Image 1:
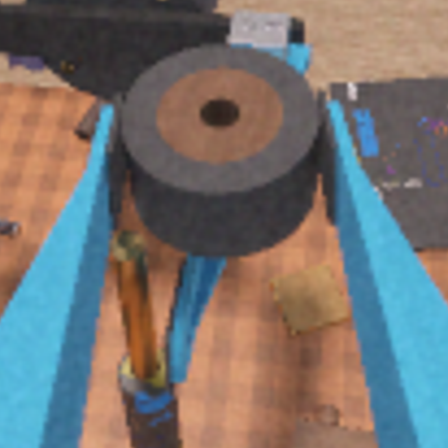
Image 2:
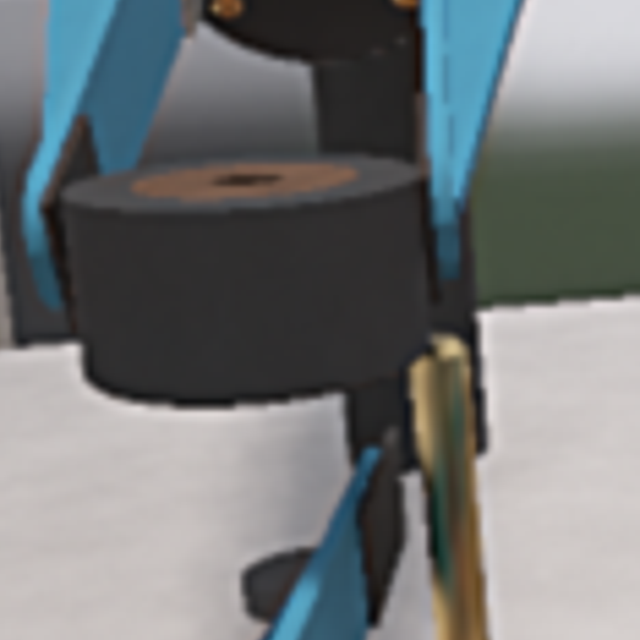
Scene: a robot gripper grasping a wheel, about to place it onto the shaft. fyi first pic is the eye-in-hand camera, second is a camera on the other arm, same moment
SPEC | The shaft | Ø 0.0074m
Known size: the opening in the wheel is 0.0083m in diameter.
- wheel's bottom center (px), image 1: (224, 181)
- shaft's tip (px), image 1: (126, 240)
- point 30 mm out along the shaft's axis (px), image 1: (113, 154)
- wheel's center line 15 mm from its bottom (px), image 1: (221, 135)
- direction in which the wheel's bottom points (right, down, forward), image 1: [0.05, 0.77, 0.64]
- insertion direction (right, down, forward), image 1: [0.02, 0.72, 0.69]
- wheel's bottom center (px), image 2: (261, 359)
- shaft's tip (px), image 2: (438, 340)
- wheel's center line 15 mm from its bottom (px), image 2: (251, 237)
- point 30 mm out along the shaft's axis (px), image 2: (418, 110)
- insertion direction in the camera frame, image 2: [0.06, 0.99, 0.15]
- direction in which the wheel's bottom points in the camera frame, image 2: [0.02, 0.98, 0.21]
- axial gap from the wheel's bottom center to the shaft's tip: 2.0 mm
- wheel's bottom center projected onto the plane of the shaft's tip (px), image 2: (263, 375)
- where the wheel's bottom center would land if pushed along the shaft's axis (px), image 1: (224, 187)
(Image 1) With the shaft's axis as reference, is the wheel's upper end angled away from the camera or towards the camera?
away
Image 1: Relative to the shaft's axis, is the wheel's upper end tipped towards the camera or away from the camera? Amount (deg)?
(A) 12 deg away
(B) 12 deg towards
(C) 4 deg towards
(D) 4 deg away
D
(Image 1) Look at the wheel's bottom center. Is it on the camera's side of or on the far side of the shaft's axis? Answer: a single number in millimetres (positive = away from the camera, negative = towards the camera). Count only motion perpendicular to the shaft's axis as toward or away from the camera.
11.0
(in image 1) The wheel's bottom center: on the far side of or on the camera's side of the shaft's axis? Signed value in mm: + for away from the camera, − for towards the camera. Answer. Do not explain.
11.0
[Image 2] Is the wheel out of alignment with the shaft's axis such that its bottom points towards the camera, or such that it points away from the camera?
away
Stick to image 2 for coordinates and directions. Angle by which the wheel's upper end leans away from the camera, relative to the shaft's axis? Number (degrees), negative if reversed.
-4
